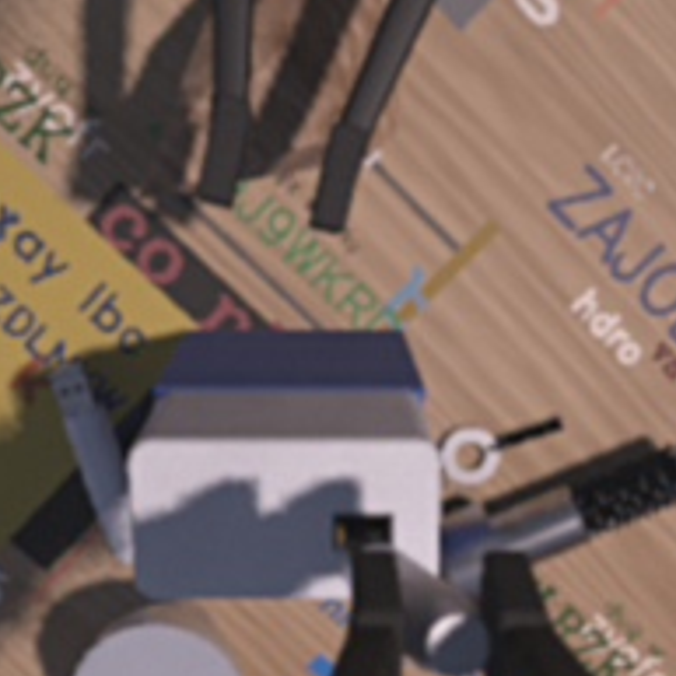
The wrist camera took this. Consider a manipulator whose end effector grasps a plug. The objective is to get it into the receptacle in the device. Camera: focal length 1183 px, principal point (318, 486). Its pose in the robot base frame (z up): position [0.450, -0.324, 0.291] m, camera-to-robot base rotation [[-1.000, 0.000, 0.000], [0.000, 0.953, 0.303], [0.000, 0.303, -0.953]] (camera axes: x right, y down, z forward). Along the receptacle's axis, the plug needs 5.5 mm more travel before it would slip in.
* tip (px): (360, 561)
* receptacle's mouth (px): (362, 540)
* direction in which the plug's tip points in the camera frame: [-0.20, -0.14, 0.97]
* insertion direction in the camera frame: [0.00, -0.30, 0.95]
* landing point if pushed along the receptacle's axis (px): (359, 549)

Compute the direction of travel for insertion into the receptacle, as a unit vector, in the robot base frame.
[0.00, 0.00, -1.00]

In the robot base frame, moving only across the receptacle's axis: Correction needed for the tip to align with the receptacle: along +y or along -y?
-y

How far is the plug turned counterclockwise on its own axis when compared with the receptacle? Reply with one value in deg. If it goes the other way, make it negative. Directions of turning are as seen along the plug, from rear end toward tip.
2

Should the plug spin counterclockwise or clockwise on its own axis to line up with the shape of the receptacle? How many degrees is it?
clockwise, 2°

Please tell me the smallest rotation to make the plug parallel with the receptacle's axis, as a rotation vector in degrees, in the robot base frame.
[-9, 11, 0]

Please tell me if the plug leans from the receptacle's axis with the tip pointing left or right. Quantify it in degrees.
left, 12°

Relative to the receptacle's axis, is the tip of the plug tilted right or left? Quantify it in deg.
left, 12°

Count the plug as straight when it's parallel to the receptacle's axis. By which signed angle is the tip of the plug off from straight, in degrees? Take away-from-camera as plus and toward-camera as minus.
+8°

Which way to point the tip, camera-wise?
Toward the camera.

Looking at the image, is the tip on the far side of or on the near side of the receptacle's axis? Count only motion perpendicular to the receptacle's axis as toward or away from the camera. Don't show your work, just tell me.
far side

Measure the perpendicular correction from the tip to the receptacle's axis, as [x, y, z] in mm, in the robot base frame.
[-0.6, -1.7, 0.0]
